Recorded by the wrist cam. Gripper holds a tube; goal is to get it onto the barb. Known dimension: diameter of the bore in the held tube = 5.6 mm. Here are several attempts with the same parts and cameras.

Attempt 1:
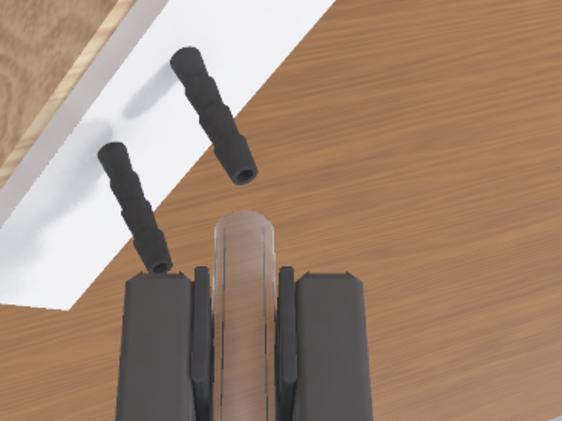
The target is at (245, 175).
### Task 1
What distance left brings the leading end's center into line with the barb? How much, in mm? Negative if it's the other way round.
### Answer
-3.6
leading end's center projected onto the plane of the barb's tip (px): (222, 186)

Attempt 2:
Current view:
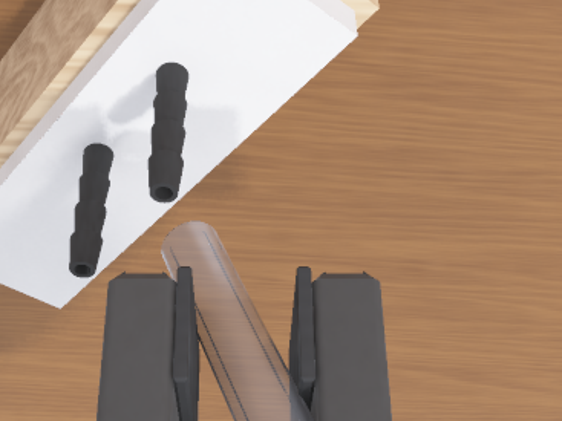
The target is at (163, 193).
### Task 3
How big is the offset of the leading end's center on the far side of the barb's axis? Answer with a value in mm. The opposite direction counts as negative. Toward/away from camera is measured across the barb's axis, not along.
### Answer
5.4
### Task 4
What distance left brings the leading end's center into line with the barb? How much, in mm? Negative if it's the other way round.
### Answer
4.0
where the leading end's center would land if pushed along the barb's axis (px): (190, 221)

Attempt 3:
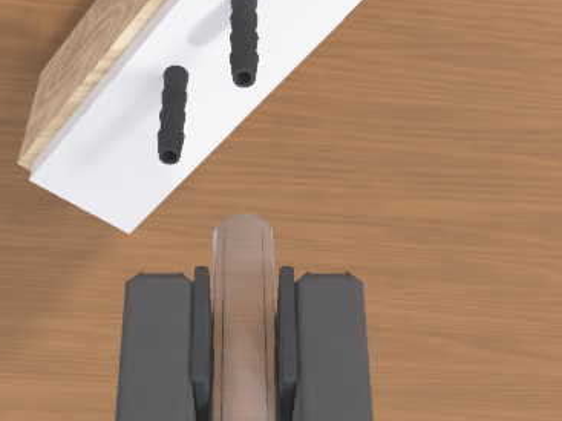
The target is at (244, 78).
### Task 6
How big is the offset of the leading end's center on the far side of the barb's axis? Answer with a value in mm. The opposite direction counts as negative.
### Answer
0.0
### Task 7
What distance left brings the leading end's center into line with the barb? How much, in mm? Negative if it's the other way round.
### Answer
-0.1
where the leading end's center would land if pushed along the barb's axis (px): (243, 78)

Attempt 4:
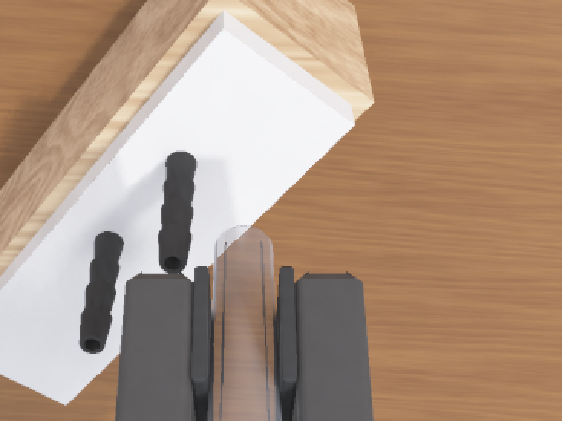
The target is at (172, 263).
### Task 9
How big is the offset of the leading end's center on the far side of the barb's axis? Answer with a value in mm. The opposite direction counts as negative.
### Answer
-4.0
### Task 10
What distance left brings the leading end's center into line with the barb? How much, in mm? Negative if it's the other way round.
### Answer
10.2
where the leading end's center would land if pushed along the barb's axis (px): (243, 245)

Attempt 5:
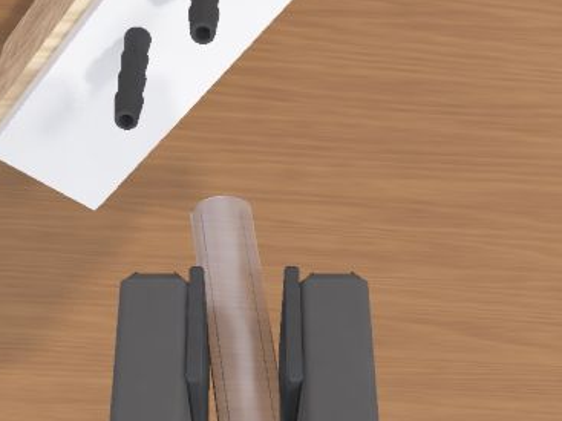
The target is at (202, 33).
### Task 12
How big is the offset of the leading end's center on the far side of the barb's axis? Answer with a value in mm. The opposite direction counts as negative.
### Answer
6.0
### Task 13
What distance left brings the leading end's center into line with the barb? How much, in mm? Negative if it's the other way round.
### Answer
3.7
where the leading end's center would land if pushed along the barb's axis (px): (224, 66)

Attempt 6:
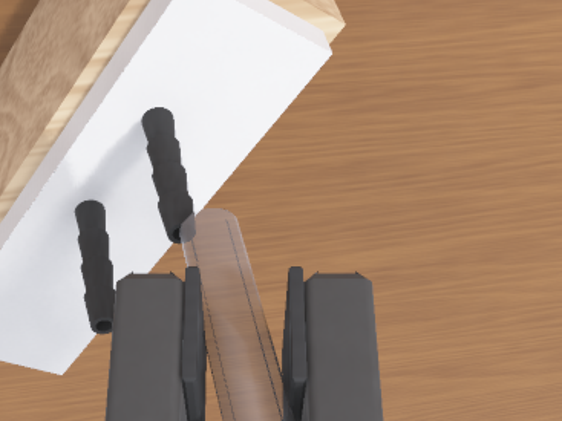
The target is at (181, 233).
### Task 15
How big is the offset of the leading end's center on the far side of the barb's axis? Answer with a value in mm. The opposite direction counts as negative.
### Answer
-0.3
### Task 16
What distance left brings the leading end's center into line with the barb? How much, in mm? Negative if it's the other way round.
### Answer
3.9
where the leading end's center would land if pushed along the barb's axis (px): (208, 226)

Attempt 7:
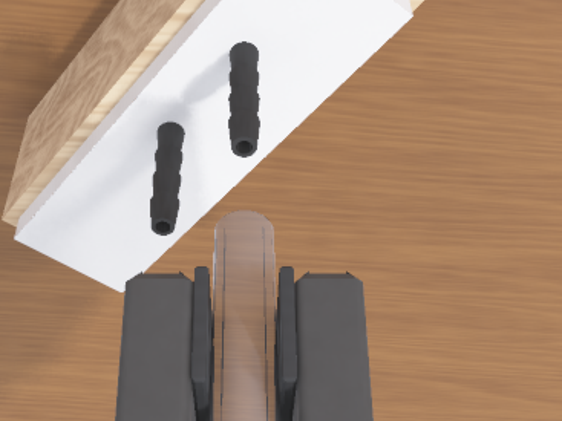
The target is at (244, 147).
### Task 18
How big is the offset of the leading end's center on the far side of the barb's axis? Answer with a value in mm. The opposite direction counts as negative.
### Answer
0.0
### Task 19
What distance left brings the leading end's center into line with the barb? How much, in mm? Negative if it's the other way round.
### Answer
0.0
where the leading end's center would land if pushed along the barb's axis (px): (244, 147)

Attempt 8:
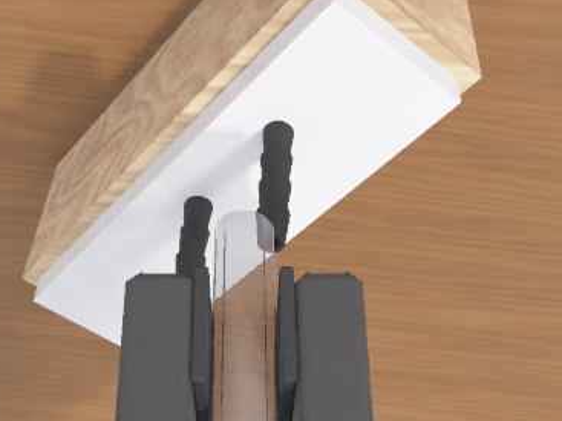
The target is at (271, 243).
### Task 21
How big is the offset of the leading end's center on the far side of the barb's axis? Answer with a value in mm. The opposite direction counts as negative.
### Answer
-3.2
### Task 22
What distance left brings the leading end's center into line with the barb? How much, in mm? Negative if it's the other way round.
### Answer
-4.0
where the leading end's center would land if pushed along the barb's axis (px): (244, 224)
